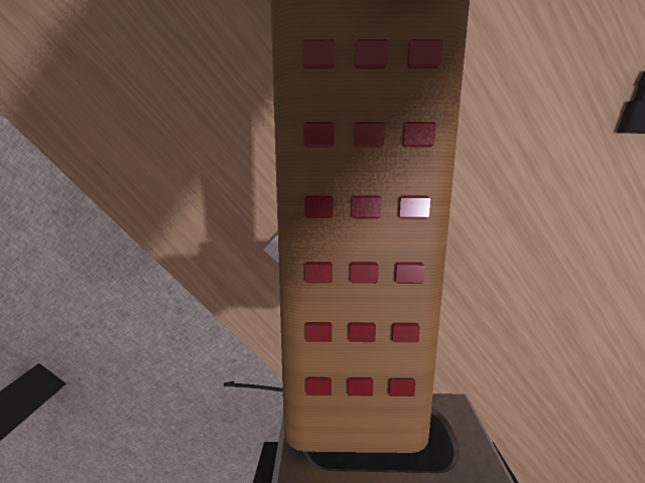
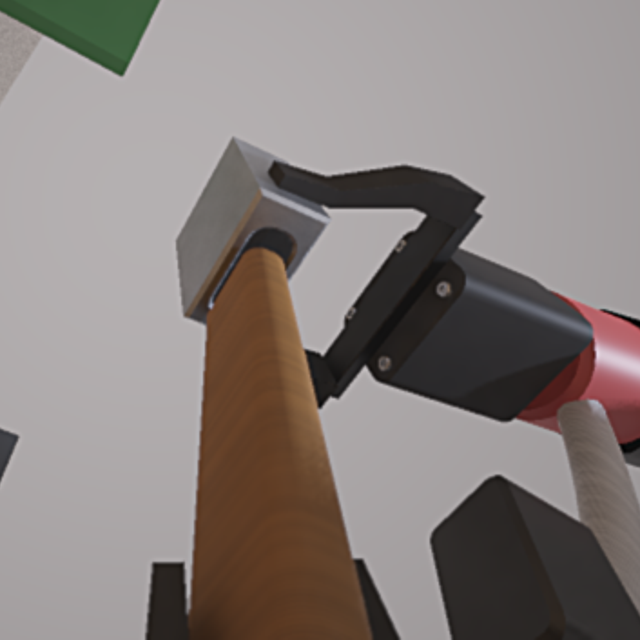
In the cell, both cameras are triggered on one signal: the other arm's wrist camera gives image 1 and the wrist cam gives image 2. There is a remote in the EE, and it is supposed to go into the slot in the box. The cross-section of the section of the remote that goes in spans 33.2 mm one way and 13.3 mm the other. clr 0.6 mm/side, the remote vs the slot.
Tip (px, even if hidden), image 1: x=354, y=428
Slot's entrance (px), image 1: x=377, y=432
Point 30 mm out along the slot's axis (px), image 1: x=388, y=328
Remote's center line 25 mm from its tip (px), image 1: x=357, y=332
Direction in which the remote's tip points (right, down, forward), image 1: [0.00, 0.98, 0.20]
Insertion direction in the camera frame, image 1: [0.00, 0.94, 0.35]
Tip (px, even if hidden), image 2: x=243, y=292
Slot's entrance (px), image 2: x=252, y=277
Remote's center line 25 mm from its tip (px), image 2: x=247, y=340
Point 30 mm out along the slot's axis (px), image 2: x=274, y=340
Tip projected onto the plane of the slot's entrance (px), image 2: x=243, y=290
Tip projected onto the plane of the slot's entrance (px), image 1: x=354, y=431
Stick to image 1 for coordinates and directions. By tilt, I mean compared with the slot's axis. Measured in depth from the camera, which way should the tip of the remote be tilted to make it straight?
Away from the camera
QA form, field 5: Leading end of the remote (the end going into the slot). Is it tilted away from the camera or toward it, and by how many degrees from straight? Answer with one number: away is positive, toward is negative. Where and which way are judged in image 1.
-9°
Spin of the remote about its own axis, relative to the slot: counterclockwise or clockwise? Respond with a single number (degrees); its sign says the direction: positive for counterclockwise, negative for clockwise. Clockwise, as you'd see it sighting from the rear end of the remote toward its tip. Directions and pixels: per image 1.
0
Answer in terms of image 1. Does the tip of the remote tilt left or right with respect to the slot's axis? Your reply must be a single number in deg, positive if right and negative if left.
+2
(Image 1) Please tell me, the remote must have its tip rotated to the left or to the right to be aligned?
To the left.
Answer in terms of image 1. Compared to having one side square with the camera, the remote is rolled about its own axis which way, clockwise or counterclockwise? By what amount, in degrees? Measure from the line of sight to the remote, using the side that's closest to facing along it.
7° counterclockwise
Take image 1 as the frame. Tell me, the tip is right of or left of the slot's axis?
Left
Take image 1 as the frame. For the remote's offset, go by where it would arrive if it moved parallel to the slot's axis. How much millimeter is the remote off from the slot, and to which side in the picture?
5.4 mm to the left
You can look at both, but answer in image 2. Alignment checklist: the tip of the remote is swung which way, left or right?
right
